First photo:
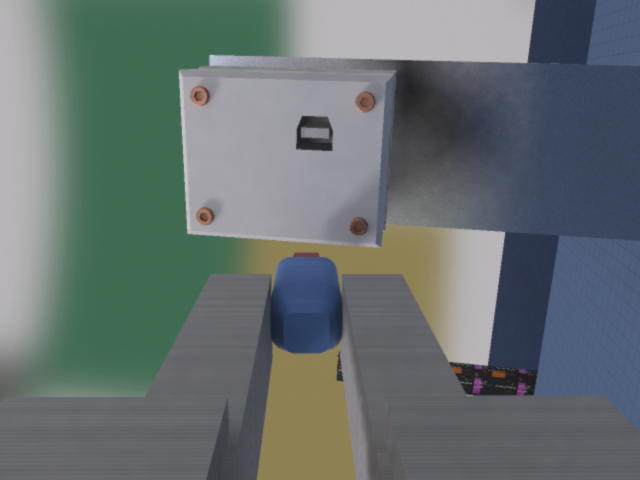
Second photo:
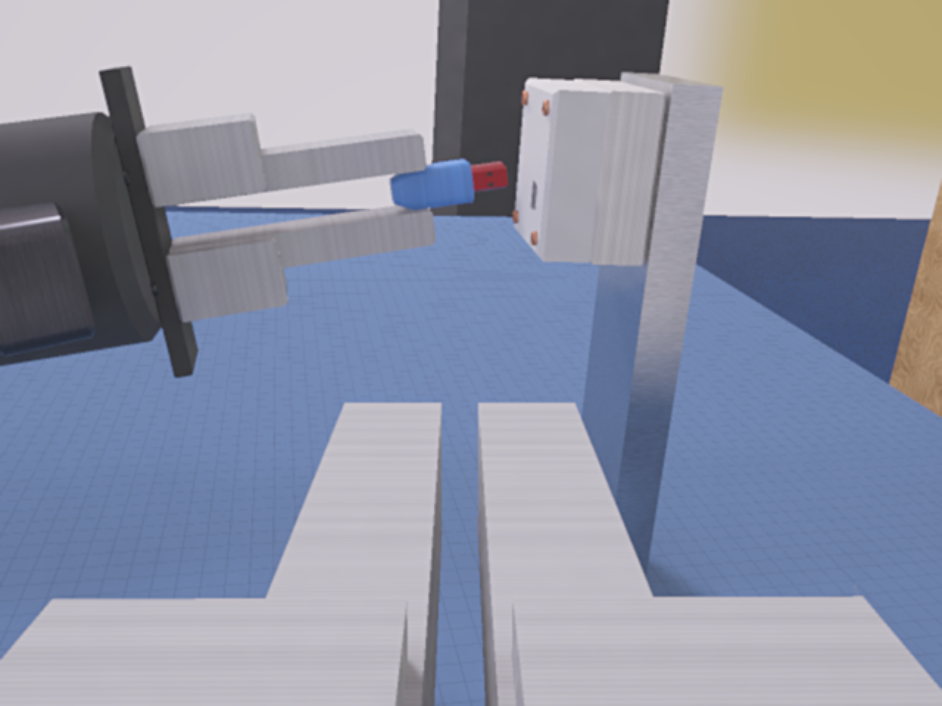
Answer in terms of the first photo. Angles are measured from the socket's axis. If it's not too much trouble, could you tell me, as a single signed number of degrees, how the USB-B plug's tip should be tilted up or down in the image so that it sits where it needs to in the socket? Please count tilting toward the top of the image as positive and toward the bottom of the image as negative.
+4°

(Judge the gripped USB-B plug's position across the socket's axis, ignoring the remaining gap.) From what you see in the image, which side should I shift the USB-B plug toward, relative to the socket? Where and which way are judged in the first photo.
The right

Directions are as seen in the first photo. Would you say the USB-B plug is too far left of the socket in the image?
Yes

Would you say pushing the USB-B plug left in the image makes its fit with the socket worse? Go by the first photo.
Yes

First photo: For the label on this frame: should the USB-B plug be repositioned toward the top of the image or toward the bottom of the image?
Top

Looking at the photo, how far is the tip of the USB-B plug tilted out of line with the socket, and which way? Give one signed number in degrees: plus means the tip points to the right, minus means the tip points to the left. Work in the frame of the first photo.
-9°

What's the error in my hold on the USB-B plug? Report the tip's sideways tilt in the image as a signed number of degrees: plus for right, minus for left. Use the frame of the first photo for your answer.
-9°

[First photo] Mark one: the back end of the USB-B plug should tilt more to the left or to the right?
left
